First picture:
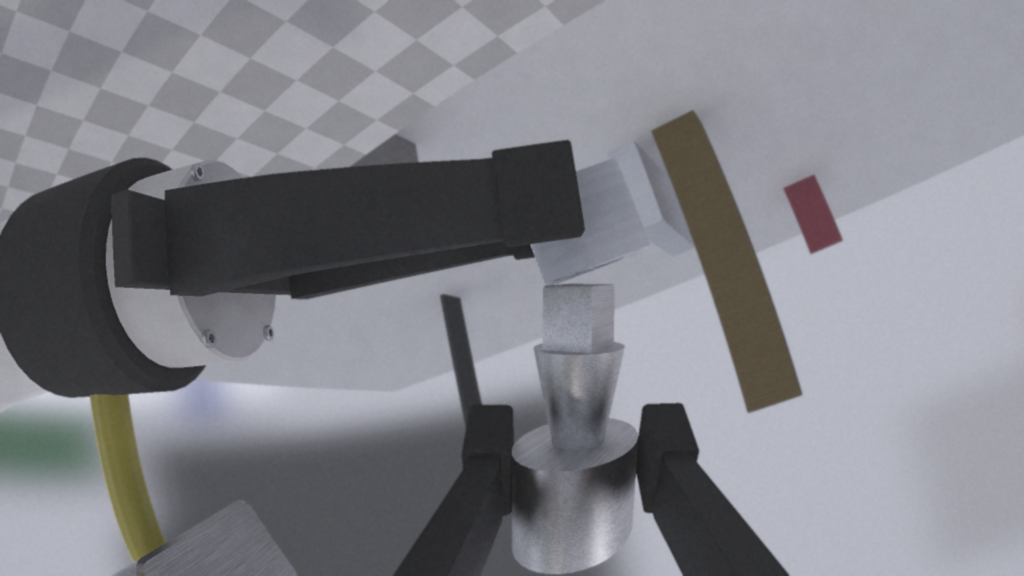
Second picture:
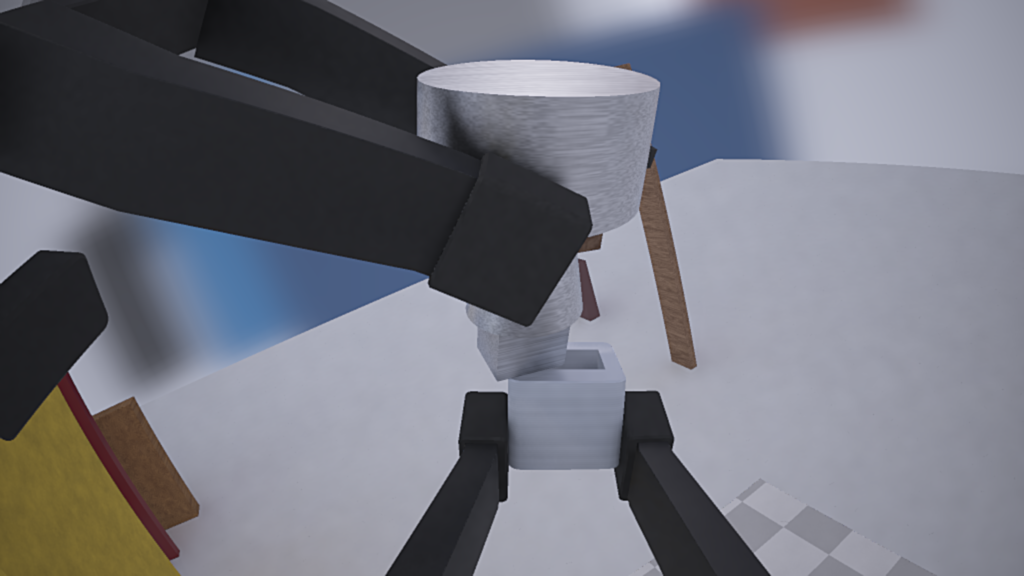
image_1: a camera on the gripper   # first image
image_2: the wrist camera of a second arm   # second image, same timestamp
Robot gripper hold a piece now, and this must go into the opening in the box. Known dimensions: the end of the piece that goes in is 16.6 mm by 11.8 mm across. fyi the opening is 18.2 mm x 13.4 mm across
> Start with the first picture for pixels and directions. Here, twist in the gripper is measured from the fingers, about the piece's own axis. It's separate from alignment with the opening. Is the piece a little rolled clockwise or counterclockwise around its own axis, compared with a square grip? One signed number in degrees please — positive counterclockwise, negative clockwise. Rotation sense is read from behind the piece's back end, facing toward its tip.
25
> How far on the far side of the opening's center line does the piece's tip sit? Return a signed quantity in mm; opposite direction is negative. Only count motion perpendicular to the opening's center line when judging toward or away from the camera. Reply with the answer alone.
-11.2
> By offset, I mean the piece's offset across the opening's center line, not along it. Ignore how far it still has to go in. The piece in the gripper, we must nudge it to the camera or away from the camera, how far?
Away from the camera, 11.2 mm.
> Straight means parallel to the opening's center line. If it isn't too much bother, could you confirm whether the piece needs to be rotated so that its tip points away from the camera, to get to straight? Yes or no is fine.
Yes
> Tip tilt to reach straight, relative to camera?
2° away from the camera.
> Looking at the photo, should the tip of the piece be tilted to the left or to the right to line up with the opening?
To the left.
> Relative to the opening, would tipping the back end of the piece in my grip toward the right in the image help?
Yes
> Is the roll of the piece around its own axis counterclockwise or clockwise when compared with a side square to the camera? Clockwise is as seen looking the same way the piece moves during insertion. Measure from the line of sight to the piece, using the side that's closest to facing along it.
Counterclockwise
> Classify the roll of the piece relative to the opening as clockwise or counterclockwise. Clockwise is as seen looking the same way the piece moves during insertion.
Counterclockwise
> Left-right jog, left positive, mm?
-5.3 mm
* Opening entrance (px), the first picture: [596, 267]
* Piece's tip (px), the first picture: [580, 284]
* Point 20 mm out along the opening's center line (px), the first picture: [623, 341]
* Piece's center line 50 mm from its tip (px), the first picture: [576, 484]
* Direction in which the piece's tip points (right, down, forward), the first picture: [0.00, -1.00, -0.03]
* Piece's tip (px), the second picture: [519, 357]
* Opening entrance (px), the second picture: [564, 359]
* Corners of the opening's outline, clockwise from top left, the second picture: [526, 349], [598, 349], [605, 369], [526, 369]
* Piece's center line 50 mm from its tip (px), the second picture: [539, 147]
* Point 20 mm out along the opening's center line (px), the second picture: [566, 278]
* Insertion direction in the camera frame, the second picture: [0.00, 0.97, 0.23]
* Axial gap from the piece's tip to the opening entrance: 2.7 mm
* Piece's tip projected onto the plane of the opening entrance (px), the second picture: [519, 368]
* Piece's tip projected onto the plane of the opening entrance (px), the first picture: [576, 274]
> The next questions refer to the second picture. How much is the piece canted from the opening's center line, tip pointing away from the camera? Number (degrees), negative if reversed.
20
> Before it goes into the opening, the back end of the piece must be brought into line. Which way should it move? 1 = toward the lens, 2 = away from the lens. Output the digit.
2
